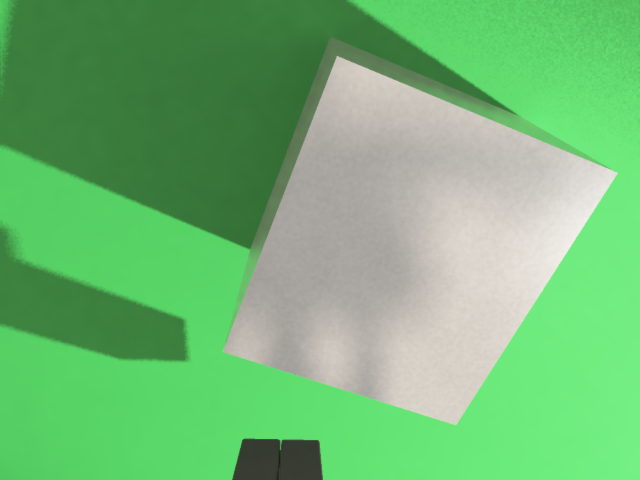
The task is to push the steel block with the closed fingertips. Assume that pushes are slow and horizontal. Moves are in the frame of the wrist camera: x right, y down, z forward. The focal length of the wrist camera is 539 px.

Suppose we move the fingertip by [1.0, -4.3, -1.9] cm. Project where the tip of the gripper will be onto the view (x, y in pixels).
[323, 277]

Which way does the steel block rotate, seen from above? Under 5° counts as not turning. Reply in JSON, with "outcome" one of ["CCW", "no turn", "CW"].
{"outcome": "CW"}

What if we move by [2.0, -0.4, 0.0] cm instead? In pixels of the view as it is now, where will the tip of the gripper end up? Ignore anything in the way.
[368, 445]

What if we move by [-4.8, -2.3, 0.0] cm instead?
[72, 361]
